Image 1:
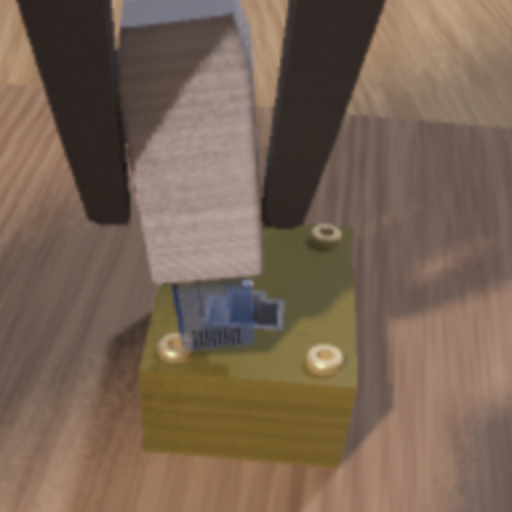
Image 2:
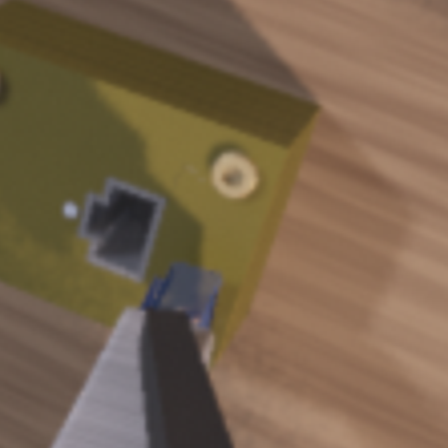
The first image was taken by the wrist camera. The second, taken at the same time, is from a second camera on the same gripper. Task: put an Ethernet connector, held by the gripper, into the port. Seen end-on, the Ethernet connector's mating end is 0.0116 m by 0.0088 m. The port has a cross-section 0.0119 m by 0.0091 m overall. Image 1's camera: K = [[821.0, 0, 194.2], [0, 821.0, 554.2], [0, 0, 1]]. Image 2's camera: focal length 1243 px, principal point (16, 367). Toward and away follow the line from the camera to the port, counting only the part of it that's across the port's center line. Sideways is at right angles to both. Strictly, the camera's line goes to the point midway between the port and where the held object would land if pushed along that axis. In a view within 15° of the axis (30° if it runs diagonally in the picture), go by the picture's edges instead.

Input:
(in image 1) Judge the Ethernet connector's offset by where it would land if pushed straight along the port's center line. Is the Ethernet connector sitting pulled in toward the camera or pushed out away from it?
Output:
Pulled in toward the camera, 13 mm.
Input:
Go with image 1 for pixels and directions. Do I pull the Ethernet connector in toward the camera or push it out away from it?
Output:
Push it out away from the camera, 13 mm.
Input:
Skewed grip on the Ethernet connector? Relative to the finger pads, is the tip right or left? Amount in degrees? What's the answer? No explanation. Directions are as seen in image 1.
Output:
right, 8°
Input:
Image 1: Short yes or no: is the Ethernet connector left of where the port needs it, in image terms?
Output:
Yes
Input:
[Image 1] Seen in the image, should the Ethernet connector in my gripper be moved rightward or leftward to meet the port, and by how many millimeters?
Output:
Rightward, 4 mm
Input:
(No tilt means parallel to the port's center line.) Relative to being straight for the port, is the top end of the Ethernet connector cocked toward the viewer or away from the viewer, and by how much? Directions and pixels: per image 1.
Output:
Toward the viewer, 5°
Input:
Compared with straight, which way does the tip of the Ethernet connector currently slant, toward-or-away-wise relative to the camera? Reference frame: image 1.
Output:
Away from the camera
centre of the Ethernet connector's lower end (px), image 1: (217, 334)
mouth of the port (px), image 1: (244, 312)
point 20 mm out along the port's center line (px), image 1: (252, 205)
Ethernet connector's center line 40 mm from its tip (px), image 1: (187, 85)
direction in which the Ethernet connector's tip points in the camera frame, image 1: [0.12, 0.55, 0.83]
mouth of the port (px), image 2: (124, 230)
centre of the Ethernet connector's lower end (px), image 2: (192, 300)
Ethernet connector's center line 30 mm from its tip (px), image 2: (128, 438)
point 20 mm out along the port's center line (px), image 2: (69, 289)
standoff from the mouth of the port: 0.005 m
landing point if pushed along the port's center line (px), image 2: (202, 286)
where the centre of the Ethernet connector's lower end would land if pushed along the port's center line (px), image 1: (216, 356)
